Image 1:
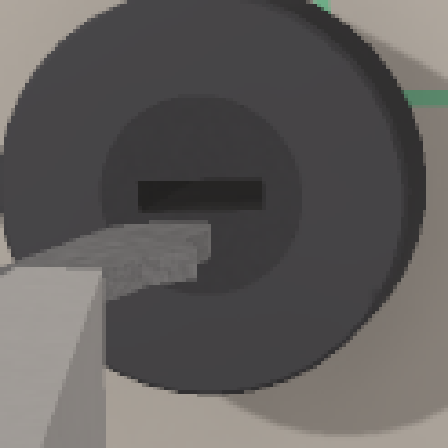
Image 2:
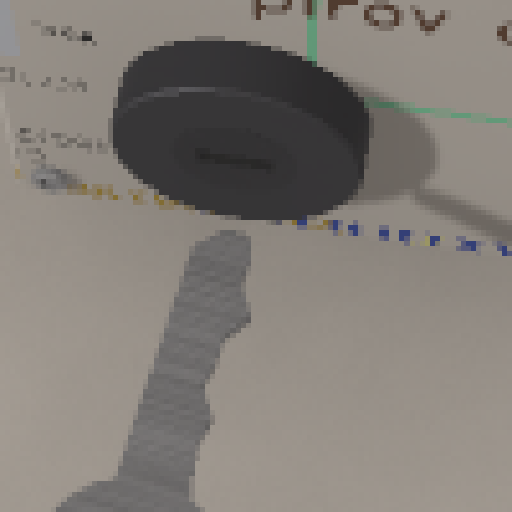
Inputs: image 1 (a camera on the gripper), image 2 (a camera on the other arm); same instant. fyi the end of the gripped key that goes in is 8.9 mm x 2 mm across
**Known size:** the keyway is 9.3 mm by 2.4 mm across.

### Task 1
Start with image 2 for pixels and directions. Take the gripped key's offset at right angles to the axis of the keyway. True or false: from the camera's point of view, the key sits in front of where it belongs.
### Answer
False
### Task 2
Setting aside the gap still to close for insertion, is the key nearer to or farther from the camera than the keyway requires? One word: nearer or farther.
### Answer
farther
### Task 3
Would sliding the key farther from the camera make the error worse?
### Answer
Yes
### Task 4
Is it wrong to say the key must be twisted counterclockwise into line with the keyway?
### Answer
No
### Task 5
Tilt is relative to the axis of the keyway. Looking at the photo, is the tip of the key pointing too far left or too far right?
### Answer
It's pointing too far right.
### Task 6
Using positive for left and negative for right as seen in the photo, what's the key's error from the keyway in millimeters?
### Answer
-2.1 mm
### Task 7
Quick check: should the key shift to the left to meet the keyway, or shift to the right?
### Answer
It should shift to the left.
